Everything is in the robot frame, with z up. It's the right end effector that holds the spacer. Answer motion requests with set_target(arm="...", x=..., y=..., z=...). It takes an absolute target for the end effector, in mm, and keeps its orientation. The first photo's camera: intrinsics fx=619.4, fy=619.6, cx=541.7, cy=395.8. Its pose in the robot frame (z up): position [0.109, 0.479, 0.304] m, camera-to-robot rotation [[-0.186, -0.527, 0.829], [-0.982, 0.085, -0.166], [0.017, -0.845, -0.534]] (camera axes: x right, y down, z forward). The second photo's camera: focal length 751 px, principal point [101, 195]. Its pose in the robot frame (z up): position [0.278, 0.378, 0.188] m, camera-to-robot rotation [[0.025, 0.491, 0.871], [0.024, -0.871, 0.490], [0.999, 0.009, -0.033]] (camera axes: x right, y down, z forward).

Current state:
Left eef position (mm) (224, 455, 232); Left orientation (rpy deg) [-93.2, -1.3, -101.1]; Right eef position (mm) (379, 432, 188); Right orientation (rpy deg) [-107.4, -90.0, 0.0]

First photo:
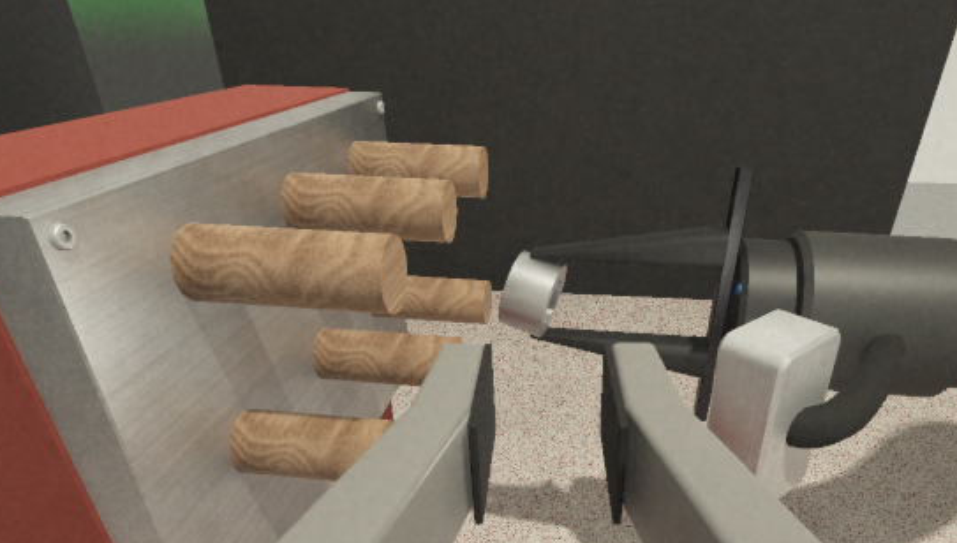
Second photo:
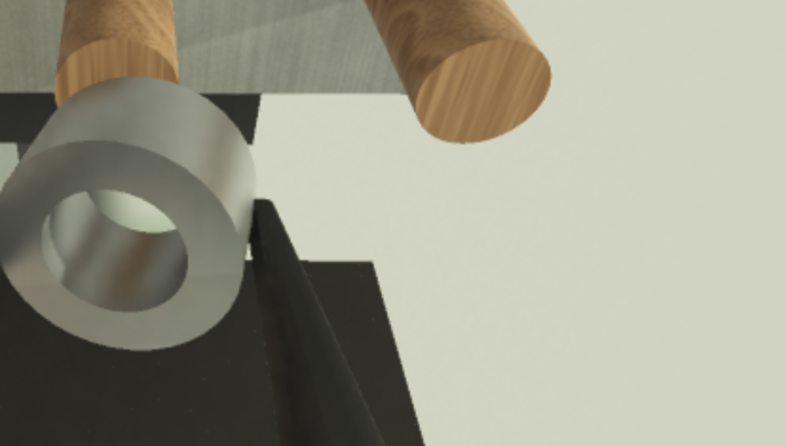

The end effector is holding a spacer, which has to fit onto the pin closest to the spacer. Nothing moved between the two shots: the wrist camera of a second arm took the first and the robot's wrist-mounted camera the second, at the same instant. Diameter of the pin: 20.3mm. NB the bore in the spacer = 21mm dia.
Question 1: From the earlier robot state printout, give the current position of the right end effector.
(379, 432, 188)

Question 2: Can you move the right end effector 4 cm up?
set_target(arm="right", x=379, y=432, z=228)
